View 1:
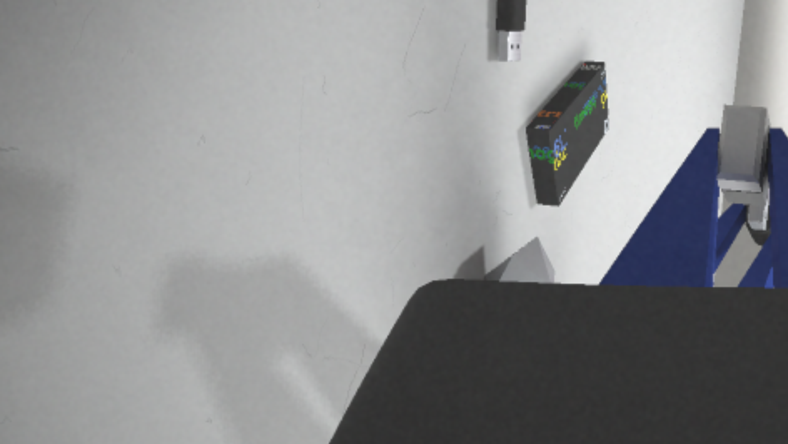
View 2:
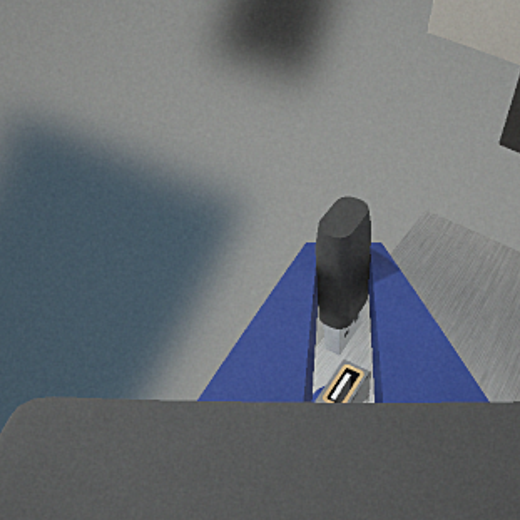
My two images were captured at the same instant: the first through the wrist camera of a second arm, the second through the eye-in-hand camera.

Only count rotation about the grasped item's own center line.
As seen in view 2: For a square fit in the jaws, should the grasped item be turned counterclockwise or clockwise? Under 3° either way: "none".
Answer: counterclockwise
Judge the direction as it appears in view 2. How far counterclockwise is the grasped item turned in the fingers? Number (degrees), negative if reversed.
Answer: -29
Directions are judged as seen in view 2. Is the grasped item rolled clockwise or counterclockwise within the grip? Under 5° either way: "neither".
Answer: clockwise
